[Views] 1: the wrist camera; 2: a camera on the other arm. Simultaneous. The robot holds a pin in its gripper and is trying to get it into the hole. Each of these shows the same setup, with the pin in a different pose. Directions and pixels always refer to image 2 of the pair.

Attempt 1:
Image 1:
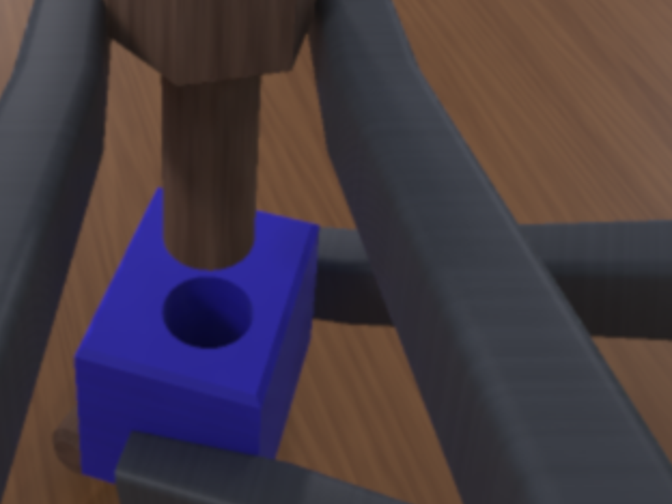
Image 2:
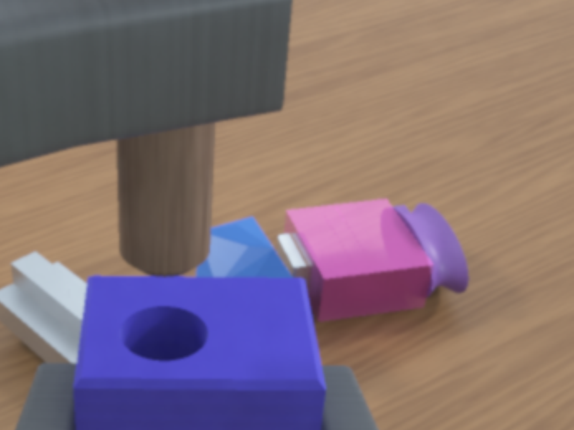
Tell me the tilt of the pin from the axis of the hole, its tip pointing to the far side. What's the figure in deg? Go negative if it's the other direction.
0
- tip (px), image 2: (164, 259)
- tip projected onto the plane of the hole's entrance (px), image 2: (164, 332)
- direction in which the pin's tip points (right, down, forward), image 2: [-0.01, 0.81, 0.59]

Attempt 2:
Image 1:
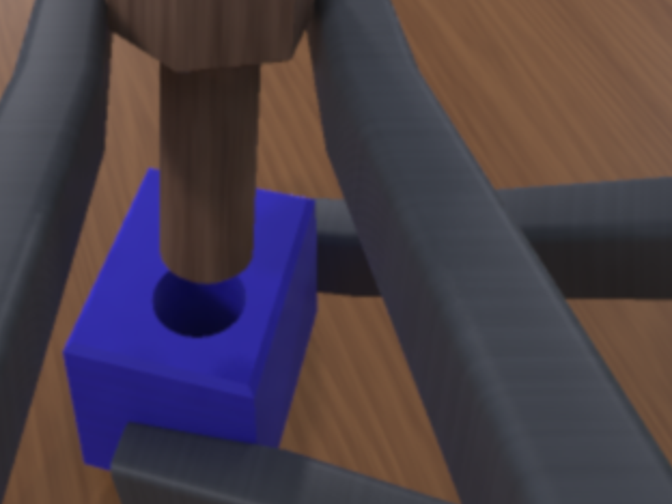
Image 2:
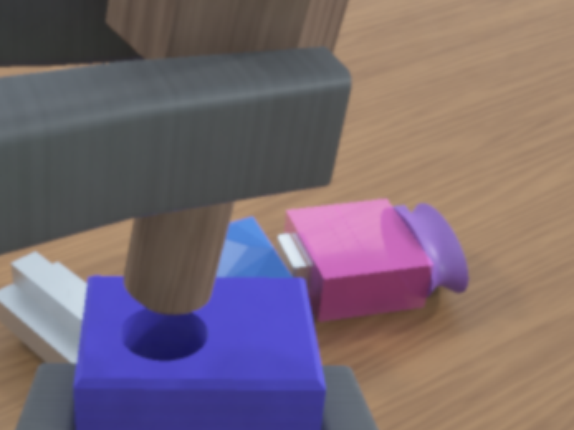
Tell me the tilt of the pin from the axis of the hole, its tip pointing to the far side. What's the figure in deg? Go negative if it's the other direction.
2
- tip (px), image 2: (165, 295)
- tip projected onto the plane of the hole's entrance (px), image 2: (165, 338)
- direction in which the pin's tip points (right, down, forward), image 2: [-0.17, 0.78, 0.60]

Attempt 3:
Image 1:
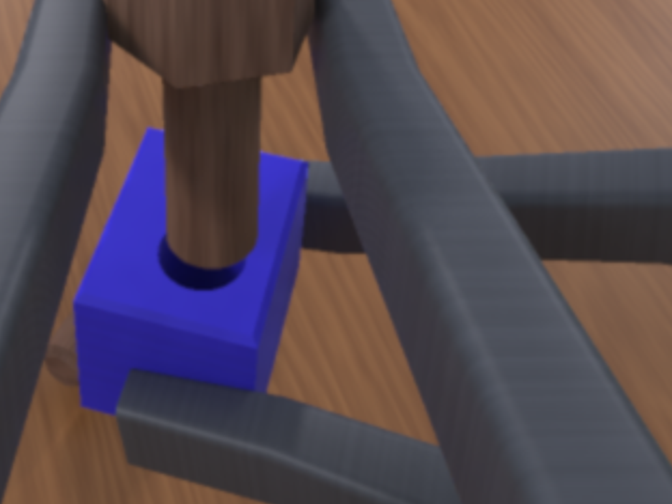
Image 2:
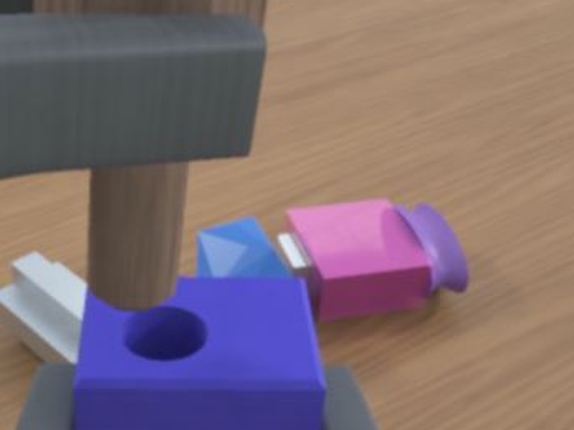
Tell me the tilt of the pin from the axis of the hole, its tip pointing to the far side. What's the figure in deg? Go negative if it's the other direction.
-2
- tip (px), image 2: (131, 293)
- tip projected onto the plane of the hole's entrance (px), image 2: (131, 343)
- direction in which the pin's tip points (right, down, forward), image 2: [-0.08, 0.83, 0.55]

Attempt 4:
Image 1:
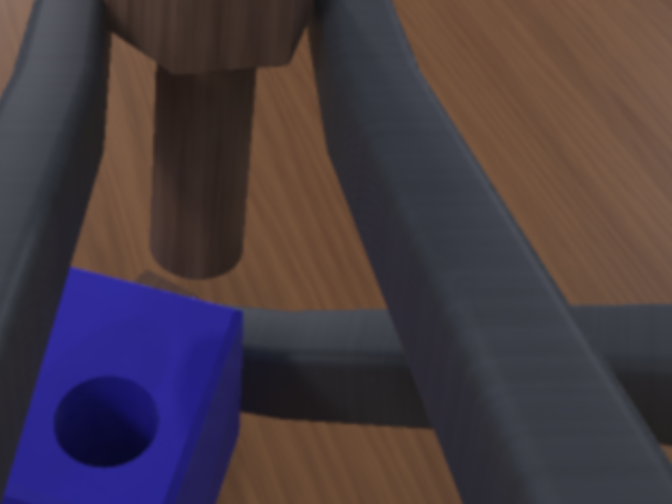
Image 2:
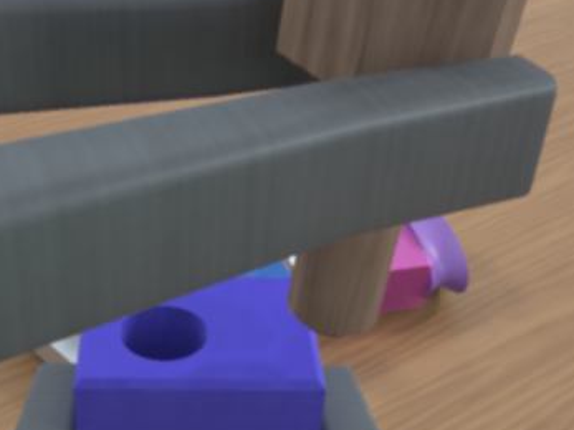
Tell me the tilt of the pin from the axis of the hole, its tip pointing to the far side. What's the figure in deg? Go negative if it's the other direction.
0
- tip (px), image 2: (329, 316)
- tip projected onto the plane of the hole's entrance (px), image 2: (324, 352)
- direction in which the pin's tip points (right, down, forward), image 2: [-0.09, 0.80, 0.59]

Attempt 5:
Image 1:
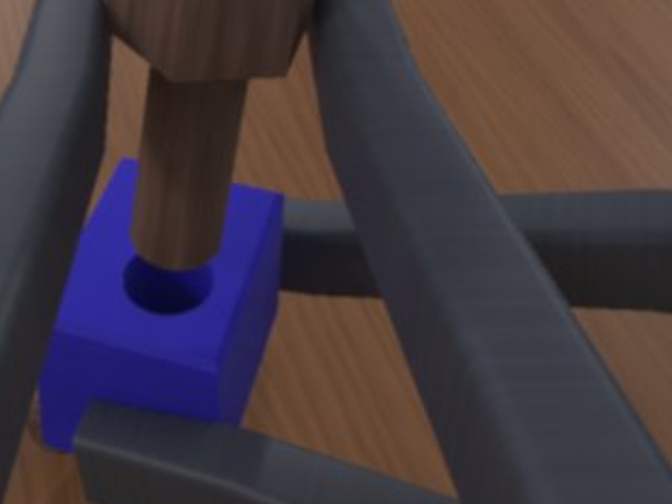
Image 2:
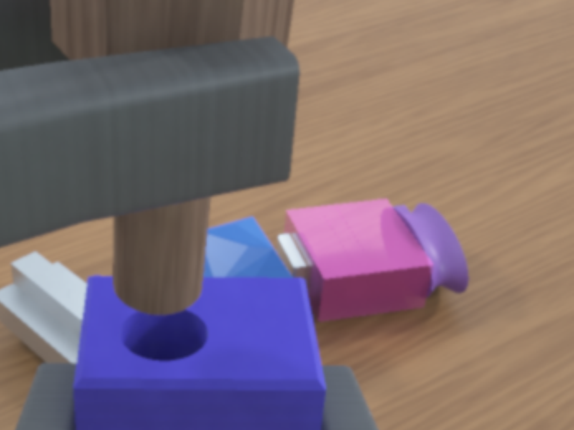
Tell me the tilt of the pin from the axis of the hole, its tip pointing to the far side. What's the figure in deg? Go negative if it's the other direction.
6
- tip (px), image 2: (157, 293)
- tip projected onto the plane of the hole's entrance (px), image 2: (157, 337)
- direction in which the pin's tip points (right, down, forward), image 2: [-0.05, 0.75, 0.66]
